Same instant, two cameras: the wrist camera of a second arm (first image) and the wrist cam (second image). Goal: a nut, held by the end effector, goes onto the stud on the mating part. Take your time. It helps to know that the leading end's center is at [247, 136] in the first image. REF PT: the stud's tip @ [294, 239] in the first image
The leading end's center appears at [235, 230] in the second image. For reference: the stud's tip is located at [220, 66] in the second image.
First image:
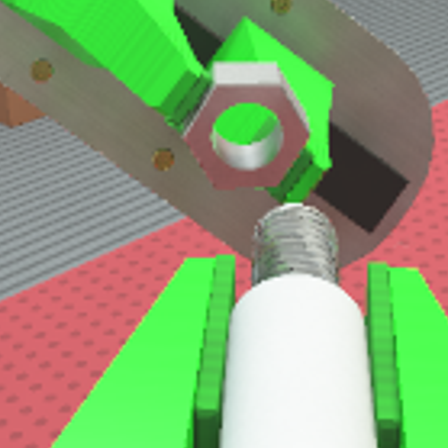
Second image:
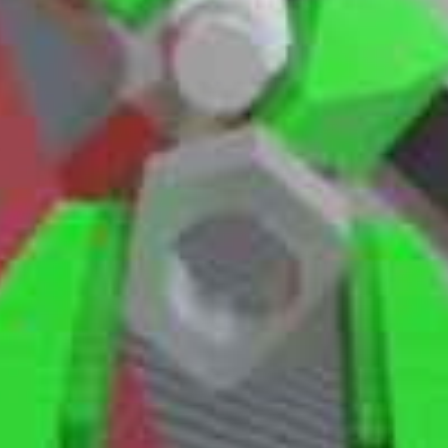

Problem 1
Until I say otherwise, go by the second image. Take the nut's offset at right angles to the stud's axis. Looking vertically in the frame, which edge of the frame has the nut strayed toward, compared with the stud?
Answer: The bottom edge
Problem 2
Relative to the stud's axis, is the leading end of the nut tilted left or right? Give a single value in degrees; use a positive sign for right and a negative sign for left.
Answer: 0
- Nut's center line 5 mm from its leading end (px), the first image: [245, 122]
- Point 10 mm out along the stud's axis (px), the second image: [217, 86]
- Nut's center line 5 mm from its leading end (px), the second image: [233, 257]
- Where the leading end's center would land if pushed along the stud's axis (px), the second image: [239, 141]
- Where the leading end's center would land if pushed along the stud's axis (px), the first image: [240, 269]
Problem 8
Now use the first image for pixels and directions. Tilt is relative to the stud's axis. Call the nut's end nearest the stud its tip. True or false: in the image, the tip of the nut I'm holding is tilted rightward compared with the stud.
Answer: True
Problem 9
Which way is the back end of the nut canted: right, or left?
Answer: It's canted left.
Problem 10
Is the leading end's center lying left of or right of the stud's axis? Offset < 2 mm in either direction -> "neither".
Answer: Left
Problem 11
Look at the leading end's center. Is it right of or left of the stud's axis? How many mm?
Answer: Left, 6 mm
